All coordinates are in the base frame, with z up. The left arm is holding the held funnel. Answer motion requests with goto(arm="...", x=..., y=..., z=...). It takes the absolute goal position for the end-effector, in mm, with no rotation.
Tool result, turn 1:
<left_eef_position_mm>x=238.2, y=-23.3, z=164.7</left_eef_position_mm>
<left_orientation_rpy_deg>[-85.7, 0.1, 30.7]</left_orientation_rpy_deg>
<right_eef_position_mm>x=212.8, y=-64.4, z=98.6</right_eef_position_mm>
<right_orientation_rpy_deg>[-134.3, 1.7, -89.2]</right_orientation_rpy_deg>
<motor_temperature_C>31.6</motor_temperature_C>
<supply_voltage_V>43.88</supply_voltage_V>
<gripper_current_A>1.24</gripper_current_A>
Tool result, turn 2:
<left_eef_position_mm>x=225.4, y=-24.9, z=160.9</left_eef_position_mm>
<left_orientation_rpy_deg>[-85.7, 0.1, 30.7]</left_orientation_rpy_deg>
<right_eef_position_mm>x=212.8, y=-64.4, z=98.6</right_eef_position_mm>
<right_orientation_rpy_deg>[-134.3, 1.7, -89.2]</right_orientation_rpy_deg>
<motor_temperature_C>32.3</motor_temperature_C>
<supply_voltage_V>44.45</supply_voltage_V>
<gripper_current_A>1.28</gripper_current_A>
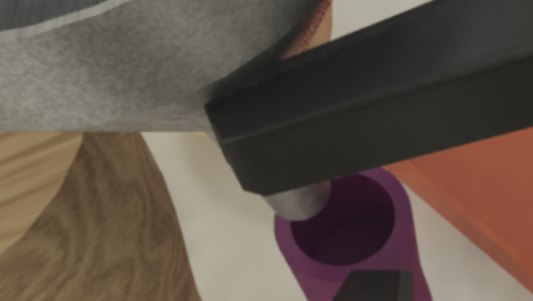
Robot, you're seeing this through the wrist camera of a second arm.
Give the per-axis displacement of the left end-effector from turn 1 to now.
x=-12.8, y=-1.6, z=-3.8

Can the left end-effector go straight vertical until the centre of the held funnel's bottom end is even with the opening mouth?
goto(arm="left", x=225.4, y=-24.9, z=149.9)

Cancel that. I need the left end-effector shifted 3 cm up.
goto(arm="left", x=225.4, y=-24.9, z=190.9)
